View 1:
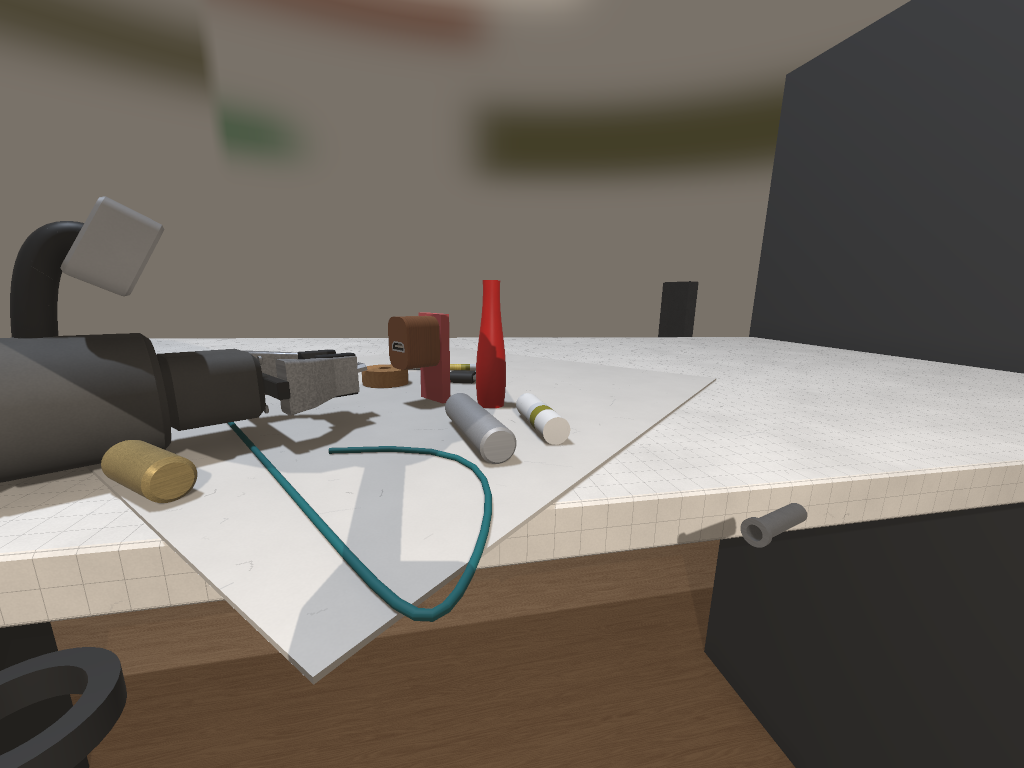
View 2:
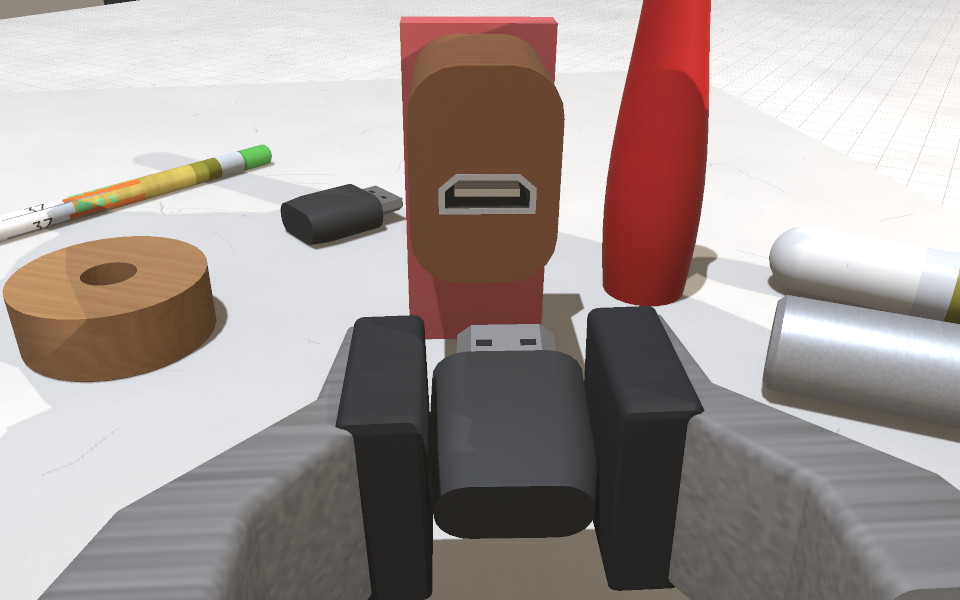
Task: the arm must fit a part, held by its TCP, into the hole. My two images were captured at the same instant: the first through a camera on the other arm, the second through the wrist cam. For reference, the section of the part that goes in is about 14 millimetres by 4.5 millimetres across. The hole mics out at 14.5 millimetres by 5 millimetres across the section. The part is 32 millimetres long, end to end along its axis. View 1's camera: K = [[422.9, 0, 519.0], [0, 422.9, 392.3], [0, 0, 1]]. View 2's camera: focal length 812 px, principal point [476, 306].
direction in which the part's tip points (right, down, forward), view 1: [0.71, -0.30, 0.64]
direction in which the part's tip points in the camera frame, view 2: [0.00, -0.61, 0.79]
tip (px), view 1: [362, 365]
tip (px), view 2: [505, 335]
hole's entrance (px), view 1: [398, 346]
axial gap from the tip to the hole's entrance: 28.7 mm
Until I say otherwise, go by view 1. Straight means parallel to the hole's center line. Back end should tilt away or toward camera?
toward
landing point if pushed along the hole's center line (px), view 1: [399, 361]
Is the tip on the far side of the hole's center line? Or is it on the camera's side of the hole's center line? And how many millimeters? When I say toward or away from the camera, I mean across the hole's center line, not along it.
far side, 0.6 mm
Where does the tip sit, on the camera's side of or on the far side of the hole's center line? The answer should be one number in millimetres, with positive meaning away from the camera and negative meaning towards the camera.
0.6
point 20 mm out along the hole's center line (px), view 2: [494, 241]
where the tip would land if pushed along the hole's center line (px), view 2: [493, 253]
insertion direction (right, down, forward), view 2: [-0.04, -0.47, 0.88]
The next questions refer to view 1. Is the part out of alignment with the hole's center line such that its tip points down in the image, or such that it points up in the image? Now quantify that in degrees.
up, 9 deg
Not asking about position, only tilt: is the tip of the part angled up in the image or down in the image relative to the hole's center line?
up
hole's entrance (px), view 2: [487, 194]
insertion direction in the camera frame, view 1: [0.69, -0.15, 0.71]
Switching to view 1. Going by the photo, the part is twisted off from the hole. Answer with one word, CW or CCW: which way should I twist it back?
CW
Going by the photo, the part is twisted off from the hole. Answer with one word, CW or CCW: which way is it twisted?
CCW
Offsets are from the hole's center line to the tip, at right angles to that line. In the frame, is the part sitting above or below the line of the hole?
Below
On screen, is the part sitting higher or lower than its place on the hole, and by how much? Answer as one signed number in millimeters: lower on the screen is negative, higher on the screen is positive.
-11.1 mm
